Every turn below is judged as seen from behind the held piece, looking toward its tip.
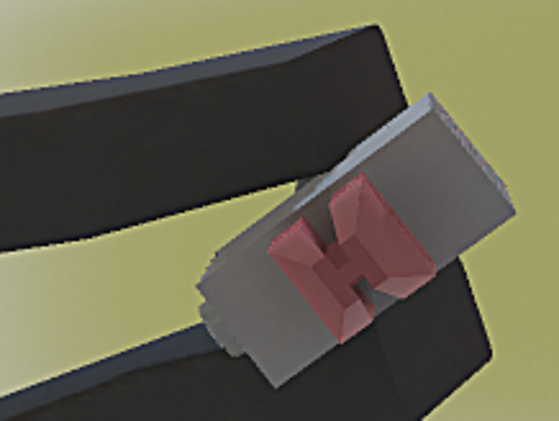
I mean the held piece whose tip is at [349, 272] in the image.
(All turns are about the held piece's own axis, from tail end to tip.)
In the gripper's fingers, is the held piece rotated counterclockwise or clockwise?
Clockwise
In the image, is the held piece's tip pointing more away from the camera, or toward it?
Toward
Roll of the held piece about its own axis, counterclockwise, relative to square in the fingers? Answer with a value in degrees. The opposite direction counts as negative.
-19
